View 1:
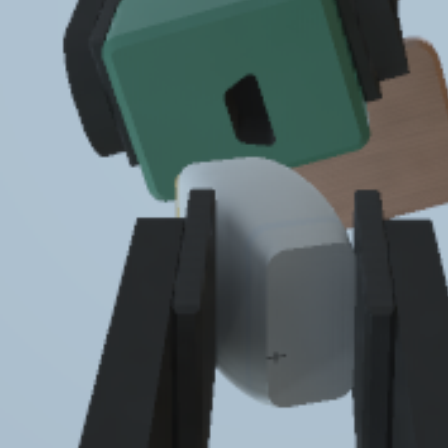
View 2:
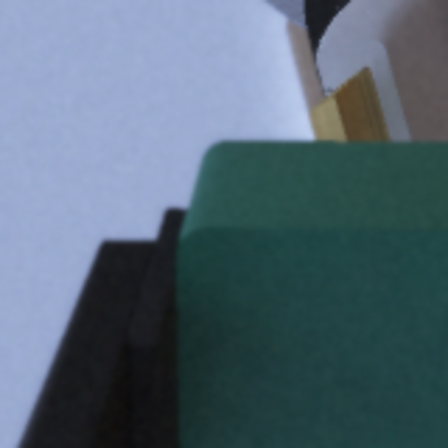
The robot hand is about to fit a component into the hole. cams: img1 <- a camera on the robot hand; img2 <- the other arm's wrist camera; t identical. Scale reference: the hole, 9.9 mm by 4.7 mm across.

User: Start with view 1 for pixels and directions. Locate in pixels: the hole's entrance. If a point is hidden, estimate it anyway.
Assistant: x=248, y=113
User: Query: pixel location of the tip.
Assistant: x=191, y=201
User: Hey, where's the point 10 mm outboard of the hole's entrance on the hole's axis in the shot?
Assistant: x=245, y=142
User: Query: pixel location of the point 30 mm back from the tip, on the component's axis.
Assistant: x=285, y=298
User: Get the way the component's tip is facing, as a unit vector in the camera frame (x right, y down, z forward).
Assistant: [-0.37, -0.19, 0.91]
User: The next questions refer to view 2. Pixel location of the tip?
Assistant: x=330, y=138
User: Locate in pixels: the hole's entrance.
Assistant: x=381, y=235
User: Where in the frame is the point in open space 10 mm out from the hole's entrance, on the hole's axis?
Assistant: x=381, y=191
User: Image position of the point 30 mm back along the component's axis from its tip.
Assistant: x=427, y=50
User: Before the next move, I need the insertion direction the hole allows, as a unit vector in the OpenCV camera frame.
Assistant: [0.01, 0.26, -0.96]
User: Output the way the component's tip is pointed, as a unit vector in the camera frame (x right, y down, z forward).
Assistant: [-0.34, 0.26, -0.90]
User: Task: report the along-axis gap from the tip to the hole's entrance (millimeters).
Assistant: 28 mm
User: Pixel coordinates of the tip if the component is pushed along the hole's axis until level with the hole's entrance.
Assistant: x=321, y=251
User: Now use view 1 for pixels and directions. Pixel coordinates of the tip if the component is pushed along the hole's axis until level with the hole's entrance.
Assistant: x=204, y=113
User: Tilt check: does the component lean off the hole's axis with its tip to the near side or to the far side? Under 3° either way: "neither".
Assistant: far side
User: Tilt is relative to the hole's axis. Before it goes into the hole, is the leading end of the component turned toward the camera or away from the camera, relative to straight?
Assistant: away
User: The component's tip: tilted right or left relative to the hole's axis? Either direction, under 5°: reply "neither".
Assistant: left
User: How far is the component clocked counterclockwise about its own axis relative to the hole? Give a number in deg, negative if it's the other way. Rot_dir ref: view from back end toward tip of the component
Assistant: -17
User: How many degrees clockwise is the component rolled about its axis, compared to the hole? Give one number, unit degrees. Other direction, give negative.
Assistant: 17
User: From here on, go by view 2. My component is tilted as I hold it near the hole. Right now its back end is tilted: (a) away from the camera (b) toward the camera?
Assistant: b
